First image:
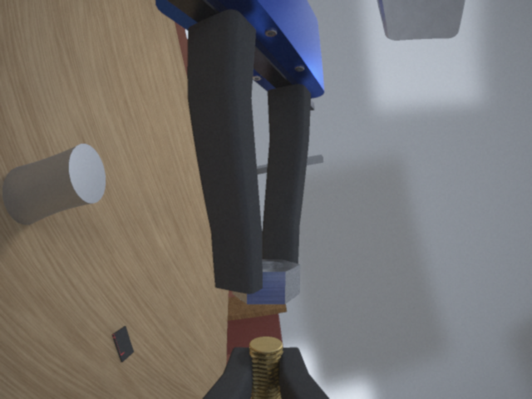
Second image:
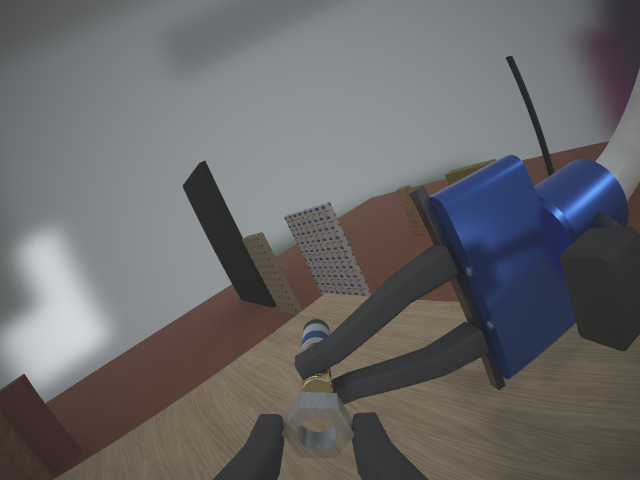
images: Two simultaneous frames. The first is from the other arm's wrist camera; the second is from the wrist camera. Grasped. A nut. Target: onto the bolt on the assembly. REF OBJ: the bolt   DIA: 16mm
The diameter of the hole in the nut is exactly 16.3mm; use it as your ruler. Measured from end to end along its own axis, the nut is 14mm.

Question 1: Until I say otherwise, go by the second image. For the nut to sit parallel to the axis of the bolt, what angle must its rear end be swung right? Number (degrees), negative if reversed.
0

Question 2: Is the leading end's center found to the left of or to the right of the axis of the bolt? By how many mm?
0.0 mm

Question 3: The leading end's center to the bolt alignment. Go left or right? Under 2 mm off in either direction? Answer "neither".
neither
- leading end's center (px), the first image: [266, 294]
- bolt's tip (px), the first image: [266, 343]
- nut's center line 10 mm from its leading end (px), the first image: [266, 273]
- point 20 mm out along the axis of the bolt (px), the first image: [266, 304]
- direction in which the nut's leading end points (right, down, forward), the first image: [0.00, 1.00, -0.03]
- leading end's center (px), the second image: [317, 417]
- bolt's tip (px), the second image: [317, 391]
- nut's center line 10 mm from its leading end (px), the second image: [317, 429]
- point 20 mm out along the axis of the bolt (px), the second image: [317, 411]
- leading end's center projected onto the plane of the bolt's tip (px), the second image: [317, 391]
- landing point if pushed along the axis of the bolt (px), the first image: [266, 343]
